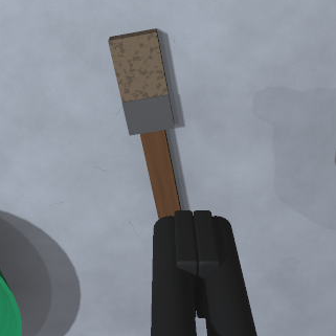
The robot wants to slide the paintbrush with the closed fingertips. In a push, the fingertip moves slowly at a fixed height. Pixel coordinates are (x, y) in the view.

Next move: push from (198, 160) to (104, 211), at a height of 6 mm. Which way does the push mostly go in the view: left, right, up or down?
left

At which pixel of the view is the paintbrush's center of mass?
(153, 134)

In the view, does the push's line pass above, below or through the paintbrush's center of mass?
Below it

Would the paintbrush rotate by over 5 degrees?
Yes
